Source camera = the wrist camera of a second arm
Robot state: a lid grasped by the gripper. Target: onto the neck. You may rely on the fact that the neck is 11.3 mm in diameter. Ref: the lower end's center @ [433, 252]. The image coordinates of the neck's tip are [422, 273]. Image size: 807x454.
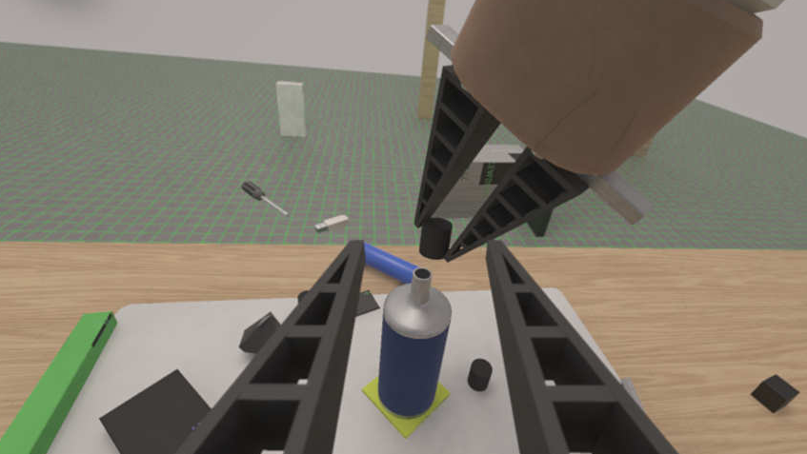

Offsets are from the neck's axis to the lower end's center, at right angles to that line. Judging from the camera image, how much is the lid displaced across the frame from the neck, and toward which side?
4.5 mm toward the right
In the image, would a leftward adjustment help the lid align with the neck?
Yes
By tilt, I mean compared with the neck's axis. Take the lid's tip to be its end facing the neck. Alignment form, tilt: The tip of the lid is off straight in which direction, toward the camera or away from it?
The tip is off straight by 8.8° toward the camera.
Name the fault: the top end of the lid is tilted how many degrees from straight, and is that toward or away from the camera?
8.8 degrees away from the camera
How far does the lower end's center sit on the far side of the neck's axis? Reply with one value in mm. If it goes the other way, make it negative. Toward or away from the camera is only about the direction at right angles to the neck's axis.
-1.4
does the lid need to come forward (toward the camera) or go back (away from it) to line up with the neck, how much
back, 1.4 mm
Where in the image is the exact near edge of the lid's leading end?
[432, 259]
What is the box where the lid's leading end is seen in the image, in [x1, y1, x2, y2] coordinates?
[418, 245, 448, 260]
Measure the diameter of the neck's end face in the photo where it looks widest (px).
20 px
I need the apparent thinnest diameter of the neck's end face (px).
13 px
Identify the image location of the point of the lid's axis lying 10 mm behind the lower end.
[435, 236]
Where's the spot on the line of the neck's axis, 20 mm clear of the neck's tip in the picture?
[426, 245]
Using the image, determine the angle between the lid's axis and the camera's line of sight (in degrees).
61.5°
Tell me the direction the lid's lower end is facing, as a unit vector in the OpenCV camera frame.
[-0.10, 0.92, 0.37]
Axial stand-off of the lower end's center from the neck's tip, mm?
17.1 mm
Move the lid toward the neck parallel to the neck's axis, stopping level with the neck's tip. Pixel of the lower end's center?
[430, 276]
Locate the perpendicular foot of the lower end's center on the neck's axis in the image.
[425, 249]
